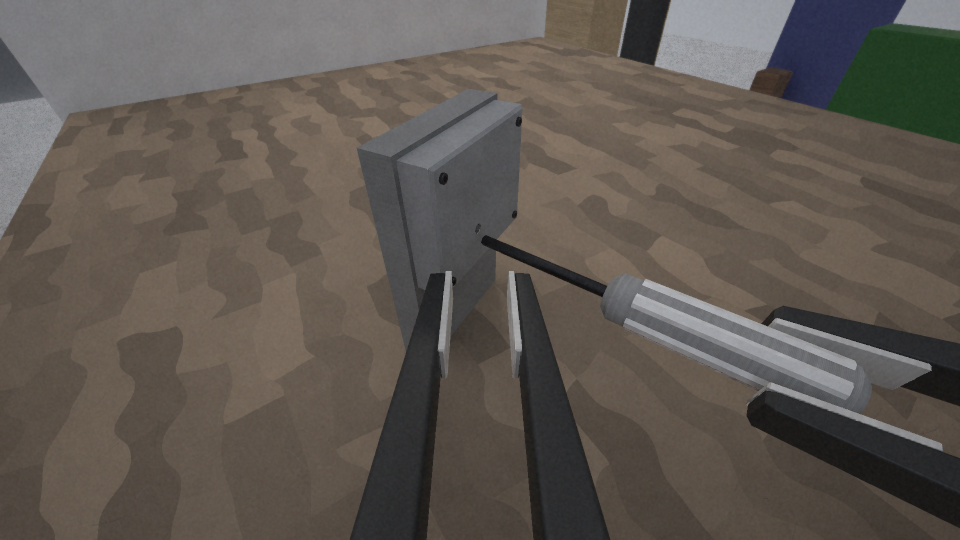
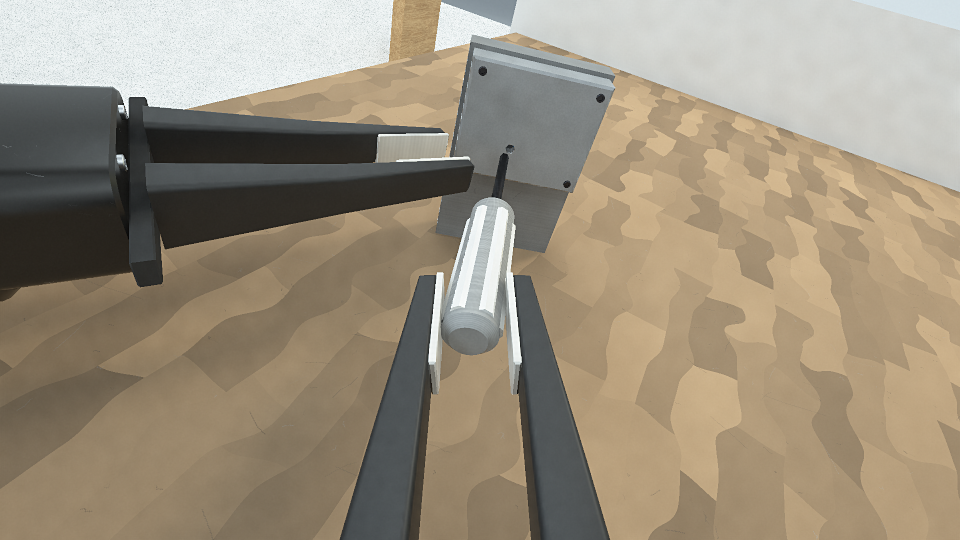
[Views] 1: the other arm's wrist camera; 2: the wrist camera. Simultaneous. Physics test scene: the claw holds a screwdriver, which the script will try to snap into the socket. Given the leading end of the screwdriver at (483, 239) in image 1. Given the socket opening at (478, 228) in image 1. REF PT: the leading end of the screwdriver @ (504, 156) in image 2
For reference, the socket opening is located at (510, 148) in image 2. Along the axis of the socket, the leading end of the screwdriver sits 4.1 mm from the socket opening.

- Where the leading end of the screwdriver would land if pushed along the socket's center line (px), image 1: (475, 237)
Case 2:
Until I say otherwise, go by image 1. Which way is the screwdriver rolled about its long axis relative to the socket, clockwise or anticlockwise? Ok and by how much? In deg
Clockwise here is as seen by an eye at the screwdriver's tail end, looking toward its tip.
Hard to tell from this view: probably between 12° clockwise and 17° anticlockwise. I'd look again from closer, or from another side.
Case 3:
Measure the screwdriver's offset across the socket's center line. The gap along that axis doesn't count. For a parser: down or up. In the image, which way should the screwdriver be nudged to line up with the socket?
up
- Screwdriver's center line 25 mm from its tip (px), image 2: (500, 179)
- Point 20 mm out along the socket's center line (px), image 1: (520, 242)
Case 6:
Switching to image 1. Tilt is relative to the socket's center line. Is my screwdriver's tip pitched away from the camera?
Yes.
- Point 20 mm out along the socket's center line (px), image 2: (511, 167)
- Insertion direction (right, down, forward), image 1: [-0.86, -0.32, 0.39]
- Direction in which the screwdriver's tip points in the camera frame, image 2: [0.14, -0.62, 0.77]
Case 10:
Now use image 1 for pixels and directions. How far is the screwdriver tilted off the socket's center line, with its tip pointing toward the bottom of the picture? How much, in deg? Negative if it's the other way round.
-4
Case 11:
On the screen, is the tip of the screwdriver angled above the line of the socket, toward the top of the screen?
Yes
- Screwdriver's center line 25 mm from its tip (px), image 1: (534, 261)
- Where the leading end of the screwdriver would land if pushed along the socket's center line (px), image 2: (504, 153)
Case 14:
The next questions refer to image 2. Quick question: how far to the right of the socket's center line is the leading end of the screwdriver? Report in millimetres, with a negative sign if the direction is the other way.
-3.1
